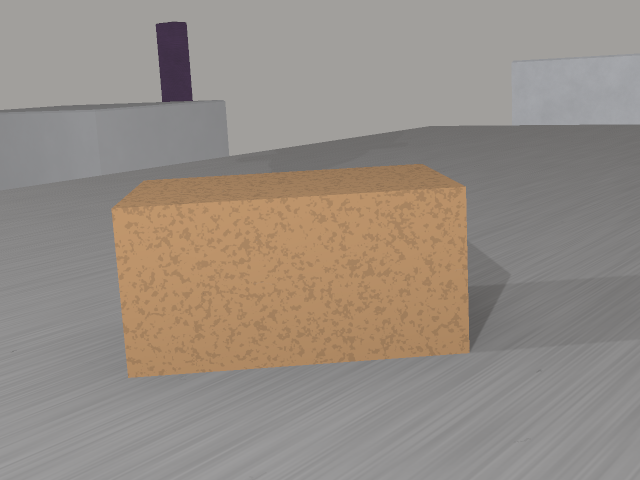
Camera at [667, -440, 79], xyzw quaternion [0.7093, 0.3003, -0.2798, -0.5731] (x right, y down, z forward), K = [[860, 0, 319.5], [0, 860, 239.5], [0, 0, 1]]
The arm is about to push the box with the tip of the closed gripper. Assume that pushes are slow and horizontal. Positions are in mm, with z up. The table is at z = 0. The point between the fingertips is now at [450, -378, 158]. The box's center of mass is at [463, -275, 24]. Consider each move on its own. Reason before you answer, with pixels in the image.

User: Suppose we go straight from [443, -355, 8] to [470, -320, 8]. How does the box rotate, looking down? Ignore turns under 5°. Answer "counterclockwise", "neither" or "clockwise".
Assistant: Center of mass: [291, 258]
Path: [24, 355] to [187, 344]
Looking along the push, its line passes 32 mm right of the center of mass.
Pushing on the right turns it counterclockwise.
Answer: counterclockwise

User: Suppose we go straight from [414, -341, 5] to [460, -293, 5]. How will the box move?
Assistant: Center of mass: [291, 258]
Path: [29, 336] to [244, 327]
Looking along the push, its line passes 9 mm right of the center of mass.
Pushing on the right turns it counterclockwise.
Answer: It slides, and turns counterclockwise by about 15° (seen from above).
